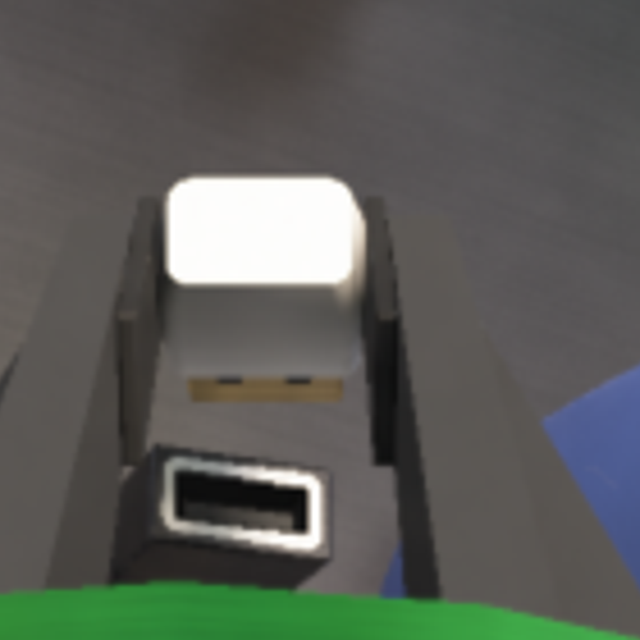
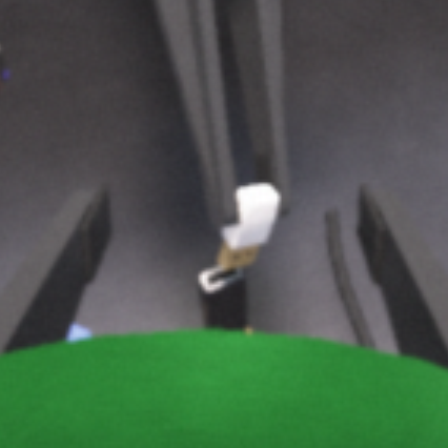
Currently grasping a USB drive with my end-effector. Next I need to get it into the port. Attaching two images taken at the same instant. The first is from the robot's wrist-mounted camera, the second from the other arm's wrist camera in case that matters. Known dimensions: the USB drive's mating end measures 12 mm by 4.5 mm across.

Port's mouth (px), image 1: (242, 503)
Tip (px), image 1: (265, 375)
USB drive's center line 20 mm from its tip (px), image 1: (262, 287)
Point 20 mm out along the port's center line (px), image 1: (330, 416)
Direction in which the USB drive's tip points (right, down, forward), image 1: [0.00, 0.35, 0.94]
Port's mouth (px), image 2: (221, 275)
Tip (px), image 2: (235, 262)
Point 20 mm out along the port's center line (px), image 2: (219, 245)
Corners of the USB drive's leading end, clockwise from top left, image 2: (217, 261), (246, 255), (252, 263), (223, 270)
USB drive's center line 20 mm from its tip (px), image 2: (250, 219)
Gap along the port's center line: 14.1 mm
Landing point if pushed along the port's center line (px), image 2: (236, 283)
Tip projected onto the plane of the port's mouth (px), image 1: (208, 439)

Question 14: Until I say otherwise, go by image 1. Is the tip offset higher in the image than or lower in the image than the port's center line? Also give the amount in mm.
5.4 mm higher

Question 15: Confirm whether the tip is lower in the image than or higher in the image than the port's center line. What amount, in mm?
5.4 mm higher

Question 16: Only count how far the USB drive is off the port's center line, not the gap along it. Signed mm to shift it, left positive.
-3.2 mm

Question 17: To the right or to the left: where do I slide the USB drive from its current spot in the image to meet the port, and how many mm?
To the right, 3.2 mm

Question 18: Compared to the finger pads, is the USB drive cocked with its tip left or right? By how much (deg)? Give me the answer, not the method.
0 degrees

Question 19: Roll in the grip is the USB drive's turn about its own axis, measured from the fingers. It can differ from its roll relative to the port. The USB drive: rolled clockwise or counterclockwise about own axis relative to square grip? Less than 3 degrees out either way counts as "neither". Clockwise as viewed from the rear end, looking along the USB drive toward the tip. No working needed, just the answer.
neither

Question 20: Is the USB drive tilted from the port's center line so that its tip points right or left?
Right

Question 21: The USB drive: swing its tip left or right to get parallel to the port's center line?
Left

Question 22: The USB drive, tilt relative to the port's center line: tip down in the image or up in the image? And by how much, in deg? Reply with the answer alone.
6 degrees up

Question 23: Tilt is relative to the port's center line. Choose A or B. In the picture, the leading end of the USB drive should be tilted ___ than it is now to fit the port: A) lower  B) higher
A
